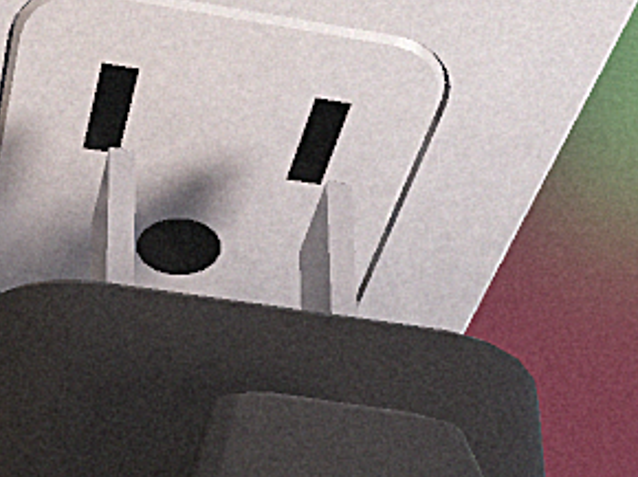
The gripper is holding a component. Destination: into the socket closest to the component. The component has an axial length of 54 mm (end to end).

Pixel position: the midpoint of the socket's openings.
(197, 184)

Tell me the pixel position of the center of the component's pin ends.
(201, 255)

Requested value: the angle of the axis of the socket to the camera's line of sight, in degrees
48 degrees

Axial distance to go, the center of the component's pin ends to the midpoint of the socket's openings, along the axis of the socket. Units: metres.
0.005 m

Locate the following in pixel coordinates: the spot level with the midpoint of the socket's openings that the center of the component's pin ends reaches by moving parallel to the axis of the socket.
(201, 185)

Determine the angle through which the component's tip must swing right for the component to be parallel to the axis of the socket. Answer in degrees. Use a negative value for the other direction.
0
